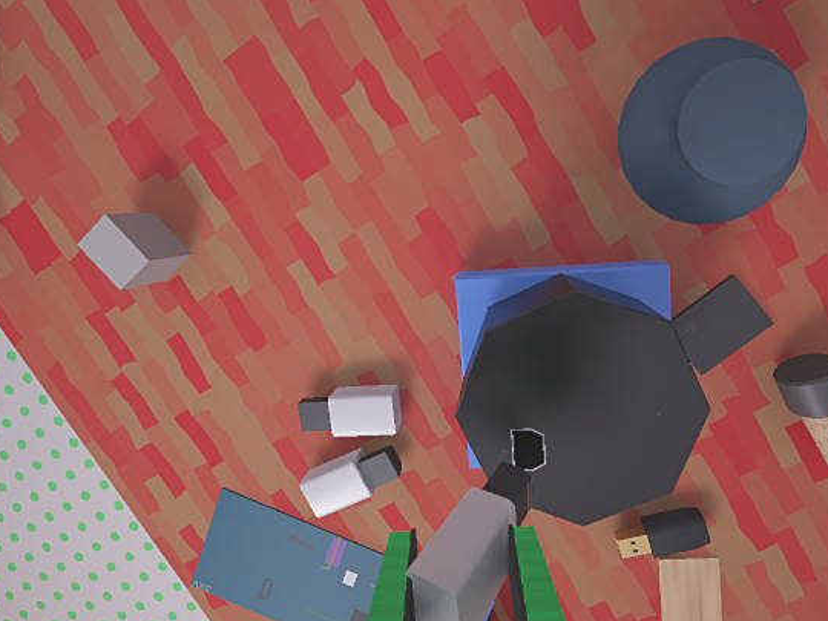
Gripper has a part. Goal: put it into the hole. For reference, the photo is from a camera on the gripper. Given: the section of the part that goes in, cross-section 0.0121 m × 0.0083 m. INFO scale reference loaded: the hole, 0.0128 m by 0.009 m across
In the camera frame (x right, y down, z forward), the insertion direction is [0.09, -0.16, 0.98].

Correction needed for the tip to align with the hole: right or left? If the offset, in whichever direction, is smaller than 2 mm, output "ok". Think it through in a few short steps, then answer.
Tip at [518, 484], hole at [528, 449]
Gap along the axis ≈ 17.8 mm
Pushed straight in, it lands at [516, 449]
Its miss has a component of 12.3 px left
Scale that way ≈ 3.37 px/mm
Offset = 12.3 / 3.37 = 3.6 mm
Answer: Right
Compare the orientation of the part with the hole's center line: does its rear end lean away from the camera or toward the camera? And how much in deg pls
8° away
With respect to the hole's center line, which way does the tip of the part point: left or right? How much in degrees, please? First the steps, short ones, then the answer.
Tip at [518, 484]
30 mm back along its center line: [458, 576]
If it were straight, that would be at [523, 573]
The difference has a component of 66.9 px left
At about 4.89 px/mm, that's 66.9 / 4.89 = 13.7 mm
Its rear end leans asin(13.7 / 30) = 27° that way, so its tip points right
Answer: 27° right
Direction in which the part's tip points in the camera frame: [0.52, -0.29, 0.80]
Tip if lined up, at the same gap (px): [532, 485]
